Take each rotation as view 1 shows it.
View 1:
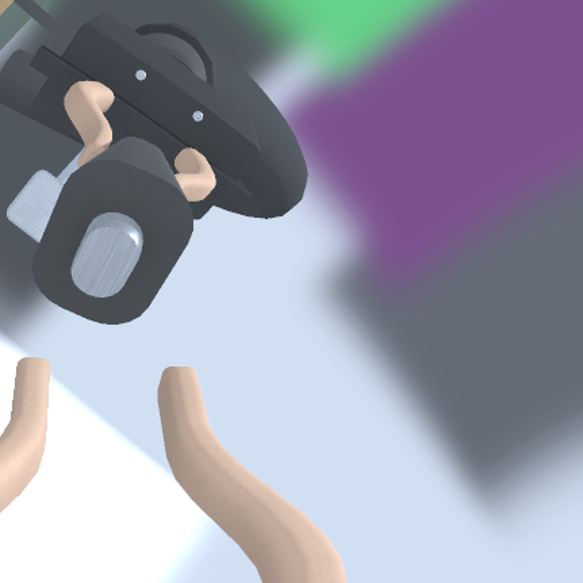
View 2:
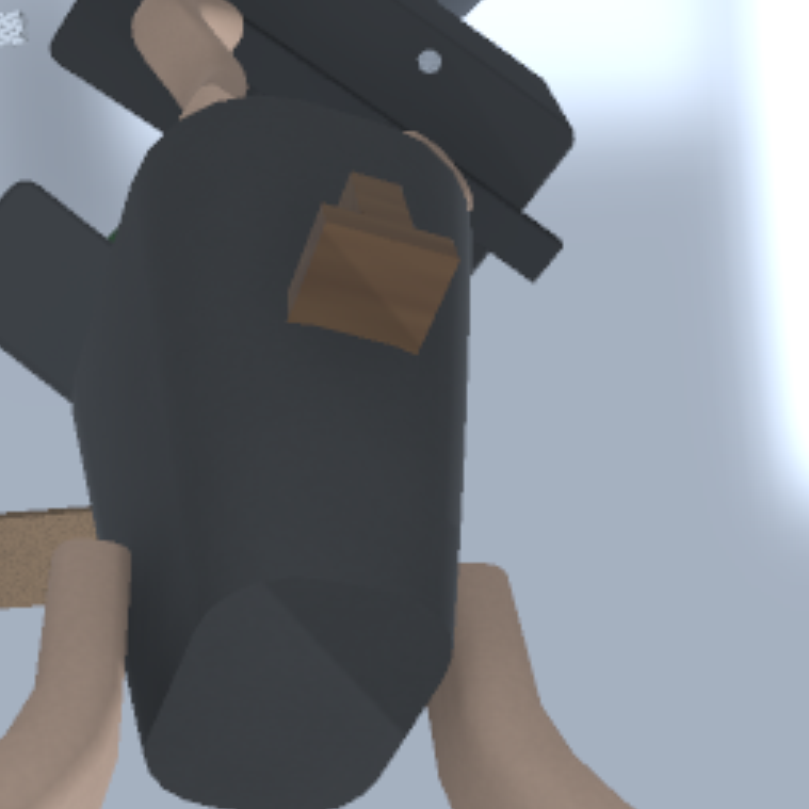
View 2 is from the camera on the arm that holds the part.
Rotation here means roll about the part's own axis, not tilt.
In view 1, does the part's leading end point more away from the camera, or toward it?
toward
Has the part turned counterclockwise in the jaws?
yes
